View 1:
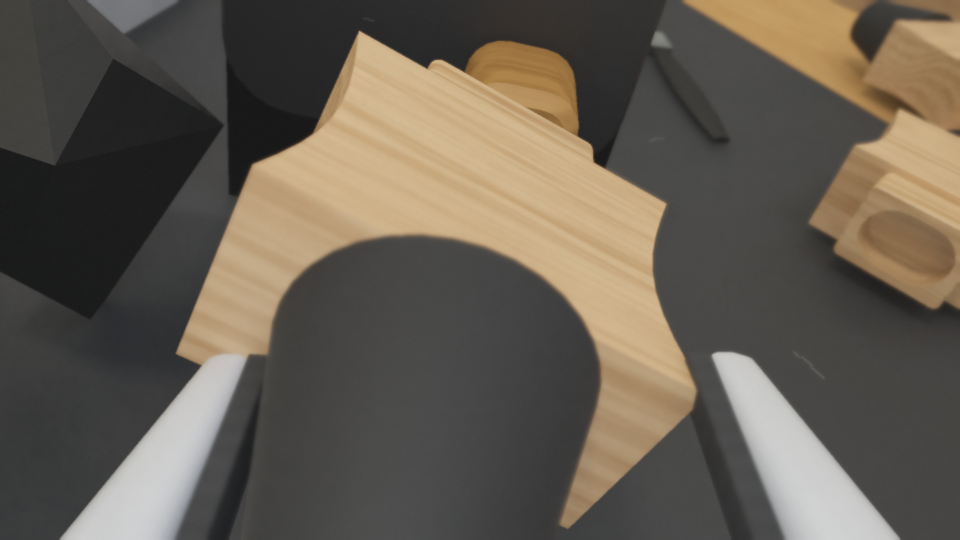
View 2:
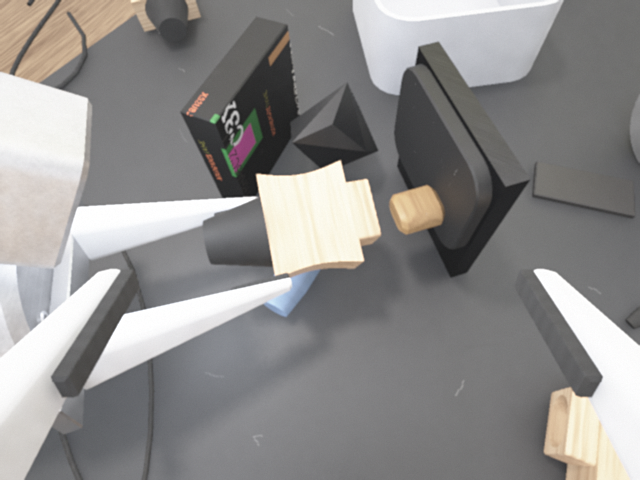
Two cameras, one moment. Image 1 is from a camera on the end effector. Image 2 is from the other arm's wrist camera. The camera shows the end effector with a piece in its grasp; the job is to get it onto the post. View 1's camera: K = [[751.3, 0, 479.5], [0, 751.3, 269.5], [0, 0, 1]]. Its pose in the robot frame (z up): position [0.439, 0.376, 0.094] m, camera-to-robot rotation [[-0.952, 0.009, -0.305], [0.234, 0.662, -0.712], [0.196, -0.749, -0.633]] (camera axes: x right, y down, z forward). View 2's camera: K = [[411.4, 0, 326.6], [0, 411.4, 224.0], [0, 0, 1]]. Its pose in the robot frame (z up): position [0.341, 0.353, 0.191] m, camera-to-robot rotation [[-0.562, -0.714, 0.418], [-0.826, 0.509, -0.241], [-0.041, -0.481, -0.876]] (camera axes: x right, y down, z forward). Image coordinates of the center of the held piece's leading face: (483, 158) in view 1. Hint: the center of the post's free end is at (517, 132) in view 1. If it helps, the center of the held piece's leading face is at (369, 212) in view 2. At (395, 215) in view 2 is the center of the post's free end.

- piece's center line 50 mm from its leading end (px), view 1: (421, 428)
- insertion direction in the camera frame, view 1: [0.06, -0.63, 0.77]
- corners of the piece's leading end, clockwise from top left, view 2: (367, 178), (381, 235), (371, 244), (359, 192)
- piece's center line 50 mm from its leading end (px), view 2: (250, 234)
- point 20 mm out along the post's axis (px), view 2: (350, 228)
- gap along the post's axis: 9.8 mm
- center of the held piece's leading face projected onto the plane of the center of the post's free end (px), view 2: (391, 206)
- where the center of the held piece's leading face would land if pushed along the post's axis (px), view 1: (487, 123)
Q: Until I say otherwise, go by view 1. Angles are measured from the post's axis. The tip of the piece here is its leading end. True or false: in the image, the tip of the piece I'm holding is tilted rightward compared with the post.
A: True
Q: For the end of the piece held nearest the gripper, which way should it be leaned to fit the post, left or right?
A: right
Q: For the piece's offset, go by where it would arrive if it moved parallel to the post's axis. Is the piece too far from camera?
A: No
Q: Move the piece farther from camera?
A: Yes
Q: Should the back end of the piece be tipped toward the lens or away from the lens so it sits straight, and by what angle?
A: Away from the lens, 5°
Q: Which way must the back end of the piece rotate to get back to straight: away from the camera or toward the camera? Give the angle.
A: Away from the camera, 5°
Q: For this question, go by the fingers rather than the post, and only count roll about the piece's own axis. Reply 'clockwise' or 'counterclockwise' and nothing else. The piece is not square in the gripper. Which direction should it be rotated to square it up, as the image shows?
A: counterclockwise
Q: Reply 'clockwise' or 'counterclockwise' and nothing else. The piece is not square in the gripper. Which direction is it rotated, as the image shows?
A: clockwise
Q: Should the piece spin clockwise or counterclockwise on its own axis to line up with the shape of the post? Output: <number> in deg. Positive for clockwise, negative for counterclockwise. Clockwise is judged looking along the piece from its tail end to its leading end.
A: -17
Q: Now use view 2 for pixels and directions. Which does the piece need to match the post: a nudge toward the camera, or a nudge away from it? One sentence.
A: It needs a nudge toward the camera.
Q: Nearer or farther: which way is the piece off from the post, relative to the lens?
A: Farther
